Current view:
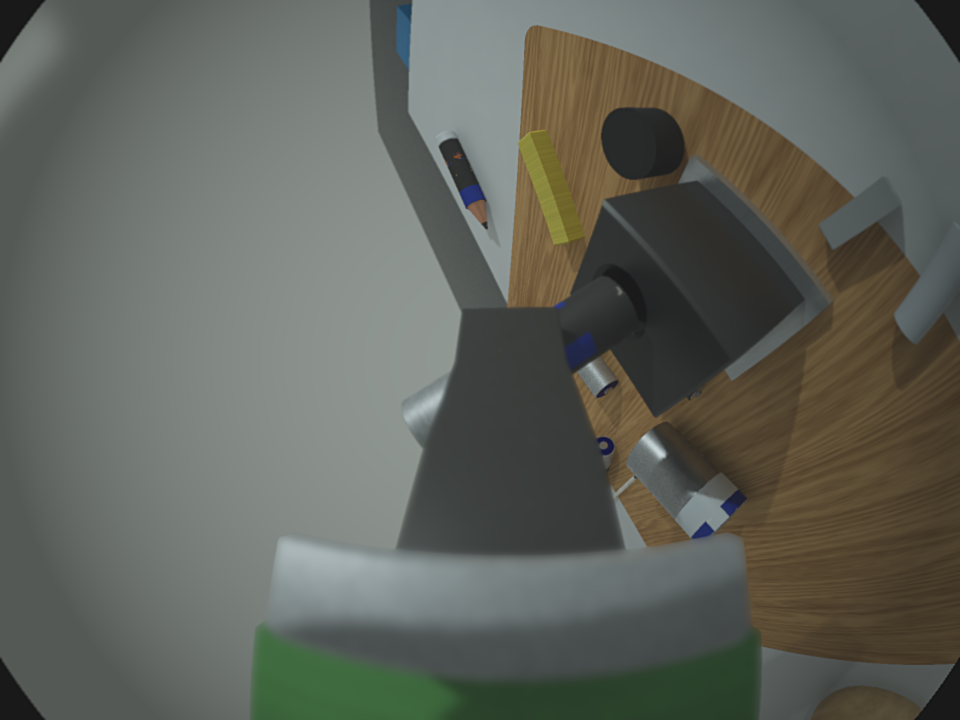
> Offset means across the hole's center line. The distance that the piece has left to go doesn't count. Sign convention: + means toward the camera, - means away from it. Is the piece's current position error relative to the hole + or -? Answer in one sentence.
The error is +.

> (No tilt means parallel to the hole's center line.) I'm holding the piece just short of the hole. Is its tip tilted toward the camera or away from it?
Toward the camera.

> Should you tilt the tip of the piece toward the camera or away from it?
away

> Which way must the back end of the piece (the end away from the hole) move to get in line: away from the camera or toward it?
Toward it

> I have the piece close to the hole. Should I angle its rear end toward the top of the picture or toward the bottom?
Top
